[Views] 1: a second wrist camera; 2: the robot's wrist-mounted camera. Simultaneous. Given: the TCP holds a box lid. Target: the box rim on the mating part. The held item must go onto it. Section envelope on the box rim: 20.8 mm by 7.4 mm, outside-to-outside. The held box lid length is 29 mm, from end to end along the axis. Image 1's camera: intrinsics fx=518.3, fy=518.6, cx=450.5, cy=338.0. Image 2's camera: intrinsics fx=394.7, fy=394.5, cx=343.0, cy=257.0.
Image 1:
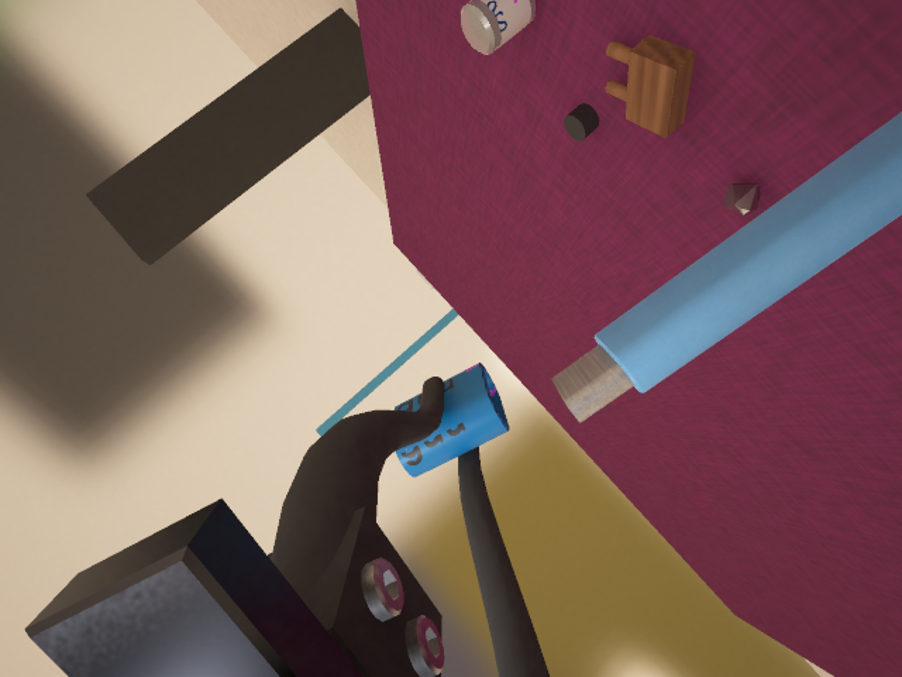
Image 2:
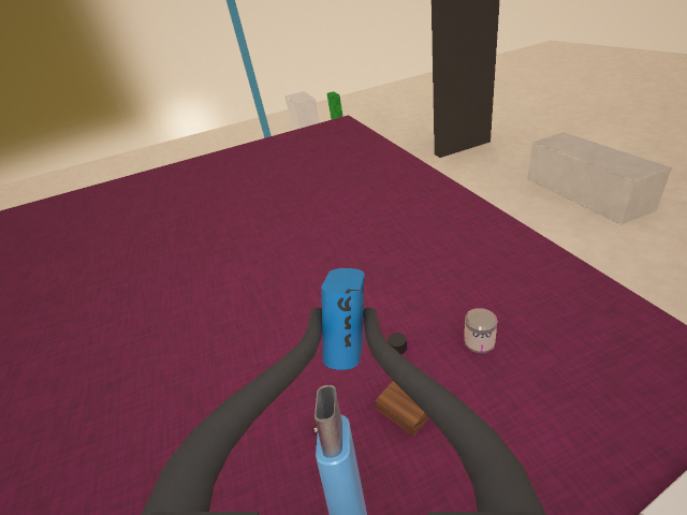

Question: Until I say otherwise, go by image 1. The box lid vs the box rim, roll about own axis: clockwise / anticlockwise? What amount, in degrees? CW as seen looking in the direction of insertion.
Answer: 8° clockwise
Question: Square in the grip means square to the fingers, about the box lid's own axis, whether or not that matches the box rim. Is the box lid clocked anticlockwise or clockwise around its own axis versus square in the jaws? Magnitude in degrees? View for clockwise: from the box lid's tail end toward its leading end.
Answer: 8° clockwise
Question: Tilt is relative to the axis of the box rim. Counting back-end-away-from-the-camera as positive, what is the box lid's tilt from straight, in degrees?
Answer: -3 degrees
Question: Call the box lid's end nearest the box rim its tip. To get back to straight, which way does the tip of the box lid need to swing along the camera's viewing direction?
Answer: Toward the camera
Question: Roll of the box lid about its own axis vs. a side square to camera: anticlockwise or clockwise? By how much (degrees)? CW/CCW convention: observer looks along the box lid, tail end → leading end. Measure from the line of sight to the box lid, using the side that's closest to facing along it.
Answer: 30° clockwise
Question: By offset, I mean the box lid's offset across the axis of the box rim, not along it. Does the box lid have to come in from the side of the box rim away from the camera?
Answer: Yes
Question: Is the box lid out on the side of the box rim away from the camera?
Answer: Yes
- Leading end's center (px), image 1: (494, 394)
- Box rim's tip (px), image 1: (565, 399)
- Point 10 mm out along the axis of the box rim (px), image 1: (534, 421)
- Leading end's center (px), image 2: (343, 350)
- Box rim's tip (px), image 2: (325, 402)
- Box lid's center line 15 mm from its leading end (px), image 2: (343, 314)
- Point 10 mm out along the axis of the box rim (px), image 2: (320, 379)
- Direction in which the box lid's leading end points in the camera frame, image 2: [0.00, 0.96, 0.29]
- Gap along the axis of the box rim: 15.1 mm
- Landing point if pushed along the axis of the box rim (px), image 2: (350, 384)
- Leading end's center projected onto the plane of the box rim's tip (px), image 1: (538, 362)
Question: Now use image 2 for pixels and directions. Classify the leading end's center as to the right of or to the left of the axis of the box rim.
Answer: Right
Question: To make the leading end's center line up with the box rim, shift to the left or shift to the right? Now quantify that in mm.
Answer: 10.5 mm left
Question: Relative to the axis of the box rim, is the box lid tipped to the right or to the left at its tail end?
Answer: Right
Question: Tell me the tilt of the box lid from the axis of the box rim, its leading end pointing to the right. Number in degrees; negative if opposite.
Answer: -9
